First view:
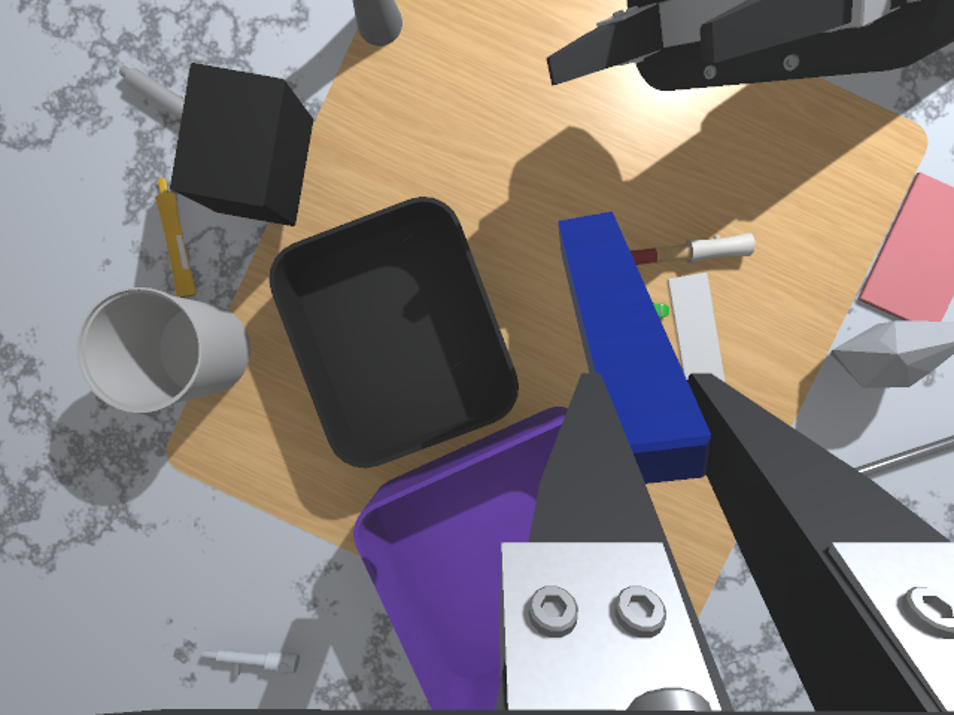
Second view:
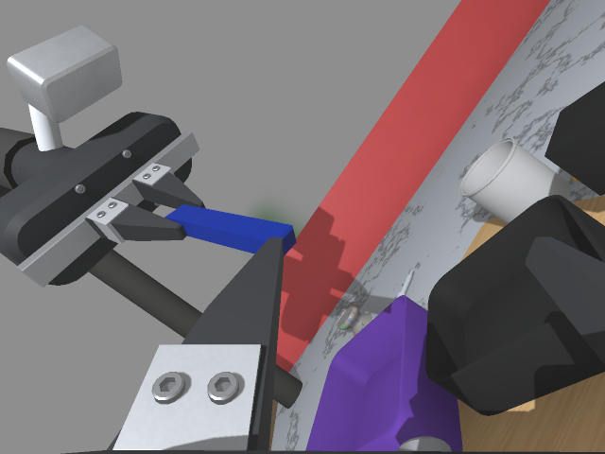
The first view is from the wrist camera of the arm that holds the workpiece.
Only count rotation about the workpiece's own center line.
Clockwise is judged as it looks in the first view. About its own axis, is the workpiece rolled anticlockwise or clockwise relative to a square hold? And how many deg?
11° anticlockwise
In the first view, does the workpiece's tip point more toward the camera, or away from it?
away
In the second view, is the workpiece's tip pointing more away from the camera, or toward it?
toward
